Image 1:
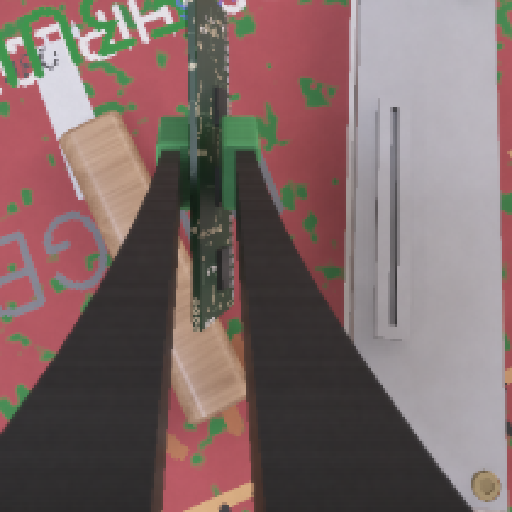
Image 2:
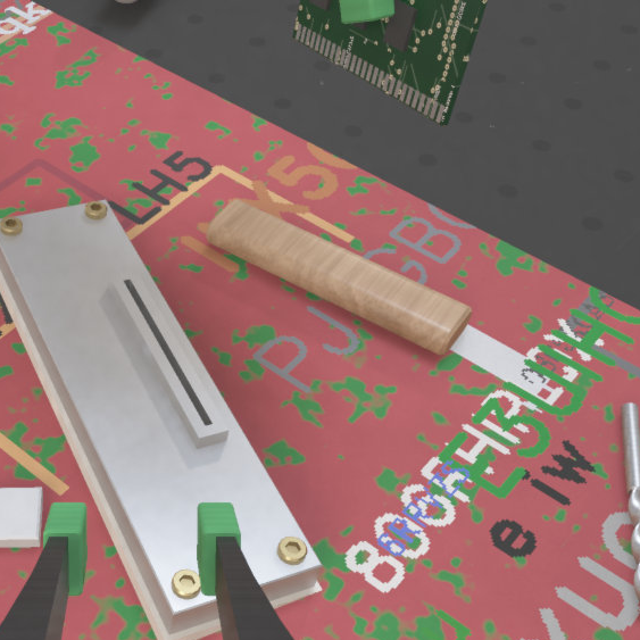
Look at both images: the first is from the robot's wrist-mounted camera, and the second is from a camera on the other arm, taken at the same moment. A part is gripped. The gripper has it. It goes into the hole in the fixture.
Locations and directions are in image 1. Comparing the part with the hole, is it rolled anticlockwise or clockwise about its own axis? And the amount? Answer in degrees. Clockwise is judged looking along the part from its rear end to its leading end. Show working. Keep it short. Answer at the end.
Across its leading end, its midline runs from (224, 16) to (230, 299)
Matched to the hole, that would run from (233, 16) to (221, 299)
So it's rolled about 4° anticlockwise
So: 4 degrees anticlockwise
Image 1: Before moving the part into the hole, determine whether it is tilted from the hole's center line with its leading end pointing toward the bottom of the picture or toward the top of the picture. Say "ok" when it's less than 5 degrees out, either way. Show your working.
Leading end at (227, 155)
30 mm back along its center line: (196, 153)
If it were straight, that would be at (222, 119)
The difference has a component of 32.1 px toward the bottom of the picture
At about 6.02 px/mm, that's 32.1 / 6.02 = 5.3 mm
Its rear end leans asin(5.3 / 30) = 10° that way, so its leading end points toward the top of the picture
So: Up
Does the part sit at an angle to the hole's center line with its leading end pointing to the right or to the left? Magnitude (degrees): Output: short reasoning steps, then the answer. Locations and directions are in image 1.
Leading end at (227, 155)
30 mm back along its center line: (196, 153)
If it were straight, that would be at (222, 119)
The difference has a component of 26.1 px to the left
At about 6.12 px/mm, that's 26.1 / 6.12 = 4.3 mm
Its rear end leans asin(4.3 / 30) = 8° that way, so its leading end points to the right
So: 8 degrees right
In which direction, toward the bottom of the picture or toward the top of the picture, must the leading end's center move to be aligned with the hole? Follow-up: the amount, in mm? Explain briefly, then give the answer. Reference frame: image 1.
Leading end at (227, 155), hole at (394, 212)
Gap along the axis ≈ 73.0 mm
Pushed straight in, it lands at (234, 209)
Its miss has a component of 4.7 px toward the top of the picture
Scale that way ≈ 3.89 px/mm
Offset = 4.7 / 3.89 = 1.2 mm
So: 1.2 mm down
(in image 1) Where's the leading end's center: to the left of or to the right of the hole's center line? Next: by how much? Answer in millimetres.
41.3 mm left
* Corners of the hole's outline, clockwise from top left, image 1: (391, 108), (399, 108), (397, 324), (388, 324)
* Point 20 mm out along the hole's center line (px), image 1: (405, 201)
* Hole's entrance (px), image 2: (165, 348)
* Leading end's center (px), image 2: (363, 78)
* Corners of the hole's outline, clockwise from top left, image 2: (123, 281), (130, 279), (212, 423), (204, 425)
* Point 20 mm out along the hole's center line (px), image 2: (173, 292)
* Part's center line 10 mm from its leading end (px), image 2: (375, 33)
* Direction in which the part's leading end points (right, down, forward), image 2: [-0.13, 0.80, 0.59]
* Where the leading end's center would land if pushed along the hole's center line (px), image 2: (298, 312)
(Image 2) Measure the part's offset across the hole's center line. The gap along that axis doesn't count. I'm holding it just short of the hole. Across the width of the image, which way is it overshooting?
To the right.
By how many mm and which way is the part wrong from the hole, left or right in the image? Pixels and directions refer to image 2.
33.3 mm right
